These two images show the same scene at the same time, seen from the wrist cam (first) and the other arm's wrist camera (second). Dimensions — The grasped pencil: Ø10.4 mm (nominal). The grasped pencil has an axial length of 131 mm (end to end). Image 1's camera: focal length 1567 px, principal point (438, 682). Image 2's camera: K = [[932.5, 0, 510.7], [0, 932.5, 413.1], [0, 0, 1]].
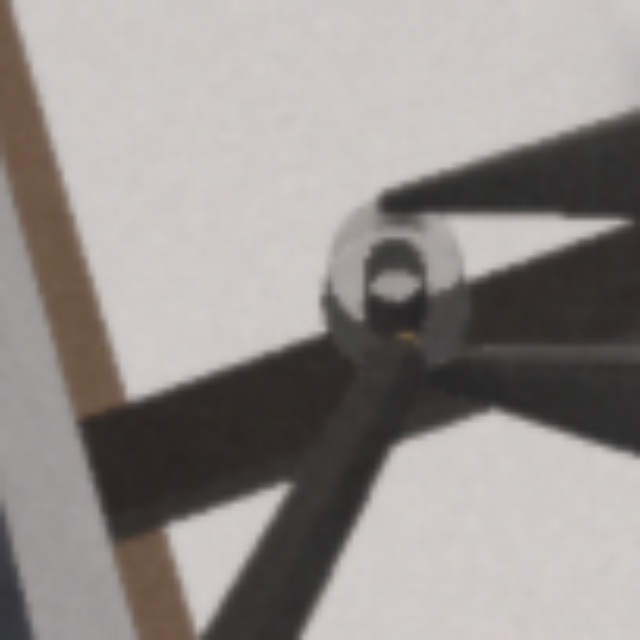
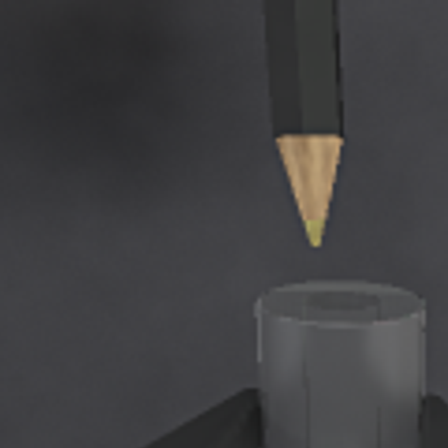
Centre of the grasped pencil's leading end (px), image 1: (412, 338)
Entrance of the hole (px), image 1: (396, 306)
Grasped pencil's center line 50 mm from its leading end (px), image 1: (351, 451)
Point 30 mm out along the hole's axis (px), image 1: (396, 350)
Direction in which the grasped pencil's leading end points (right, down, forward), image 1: [0.14, -0.48, 0.86]
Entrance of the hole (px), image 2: (341, 300)
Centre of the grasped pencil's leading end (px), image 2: (315, 245)
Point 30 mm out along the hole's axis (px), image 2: (340, 84)
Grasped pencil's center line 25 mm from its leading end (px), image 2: (304, 58)
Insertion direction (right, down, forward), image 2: [-0.06, 0.93, 0.37]
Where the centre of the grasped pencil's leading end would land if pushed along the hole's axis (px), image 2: (316, 304)
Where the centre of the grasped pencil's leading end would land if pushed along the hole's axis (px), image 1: (411, 326)

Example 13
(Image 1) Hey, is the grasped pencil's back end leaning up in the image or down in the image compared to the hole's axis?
Down

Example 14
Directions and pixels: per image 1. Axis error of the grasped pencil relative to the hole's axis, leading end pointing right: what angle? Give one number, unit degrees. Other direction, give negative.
10

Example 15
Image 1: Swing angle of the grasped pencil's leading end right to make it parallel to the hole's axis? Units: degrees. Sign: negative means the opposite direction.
-10

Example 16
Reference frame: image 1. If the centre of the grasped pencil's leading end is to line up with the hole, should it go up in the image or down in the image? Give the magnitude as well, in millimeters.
Up, 3 mm
